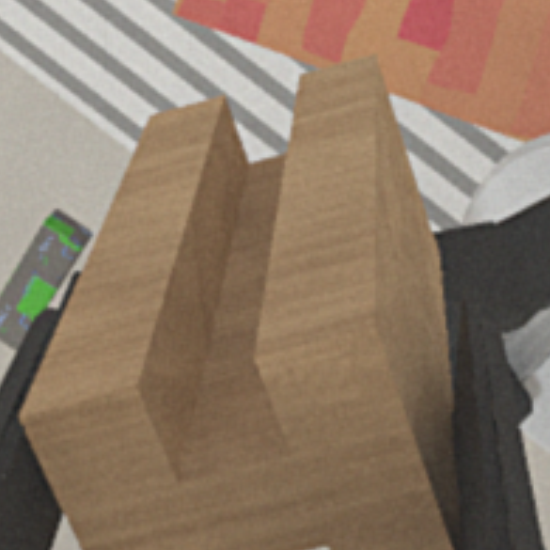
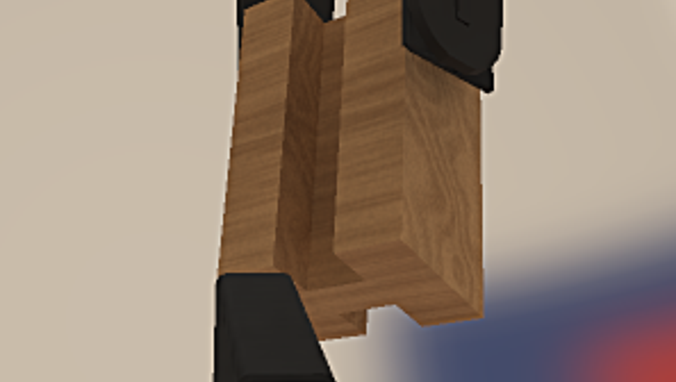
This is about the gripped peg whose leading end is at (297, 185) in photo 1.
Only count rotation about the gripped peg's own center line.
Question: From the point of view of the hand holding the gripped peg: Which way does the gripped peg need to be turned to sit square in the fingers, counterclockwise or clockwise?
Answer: Clockwise
